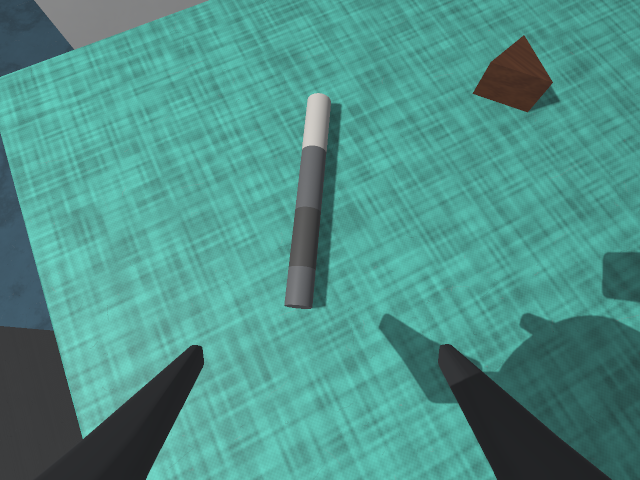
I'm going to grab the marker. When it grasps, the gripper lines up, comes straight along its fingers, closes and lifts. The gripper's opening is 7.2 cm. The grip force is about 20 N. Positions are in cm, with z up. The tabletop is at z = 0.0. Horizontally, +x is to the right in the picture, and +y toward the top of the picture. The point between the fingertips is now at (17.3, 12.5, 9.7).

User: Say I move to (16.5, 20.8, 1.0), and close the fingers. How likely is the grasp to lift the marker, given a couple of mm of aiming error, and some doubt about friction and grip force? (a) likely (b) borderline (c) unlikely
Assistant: b

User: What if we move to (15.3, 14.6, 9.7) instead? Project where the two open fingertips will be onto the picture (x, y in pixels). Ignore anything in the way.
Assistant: (150, 286) and (372, 285)

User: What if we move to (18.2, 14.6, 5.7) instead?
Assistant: (259, 303) and (426, 303)

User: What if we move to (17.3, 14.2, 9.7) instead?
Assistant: (208, 299) and (433, 298)

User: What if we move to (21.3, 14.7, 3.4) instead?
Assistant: (329, 306) and (475, 305)

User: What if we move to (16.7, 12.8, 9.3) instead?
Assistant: (190, 343) and (416, 342)

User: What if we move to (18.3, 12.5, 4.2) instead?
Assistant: (264, 354) and (423, 354)

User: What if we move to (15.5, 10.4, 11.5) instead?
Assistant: (96, 447) and (395, 447)
